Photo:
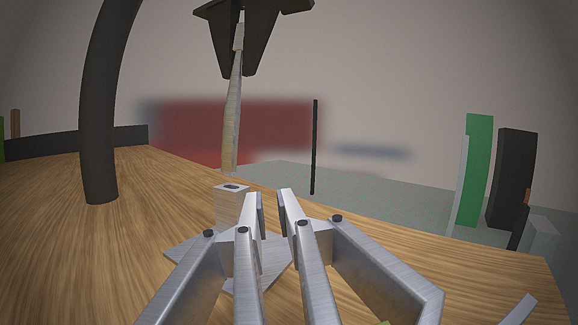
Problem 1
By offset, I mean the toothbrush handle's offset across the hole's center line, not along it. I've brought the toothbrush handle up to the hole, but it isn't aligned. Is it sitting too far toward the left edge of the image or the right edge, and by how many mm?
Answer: The left edge, 2.2 mm
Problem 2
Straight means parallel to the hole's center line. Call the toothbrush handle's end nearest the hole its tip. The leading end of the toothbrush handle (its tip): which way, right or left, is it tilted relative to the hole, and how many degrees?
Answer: Left, 4°
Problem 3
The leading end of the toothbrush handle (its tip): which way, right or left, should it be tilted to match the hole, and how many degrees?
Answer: Right, 4°
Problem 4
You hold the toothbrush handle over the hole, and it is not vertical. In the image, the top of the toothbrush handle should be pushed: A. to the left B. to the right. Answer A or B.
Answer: A
